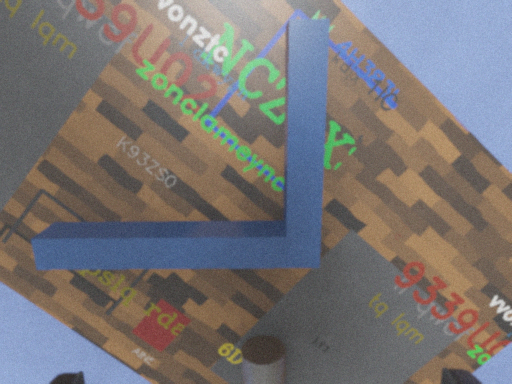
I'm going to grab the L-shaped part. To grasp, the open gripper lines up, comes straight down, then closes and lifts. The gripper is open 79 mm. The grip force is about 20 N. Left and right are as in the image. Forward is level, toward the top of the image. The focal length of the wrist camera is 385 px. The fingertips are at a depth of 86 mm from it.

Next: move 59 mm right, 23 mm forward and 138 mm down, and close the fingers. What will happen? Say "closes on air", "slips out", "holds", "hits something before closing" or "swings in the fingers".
hits something before closing

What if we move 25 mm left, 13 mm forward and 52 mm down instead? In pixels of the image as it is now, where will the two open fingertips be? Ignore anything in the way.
[74, 234] and [304, 231]
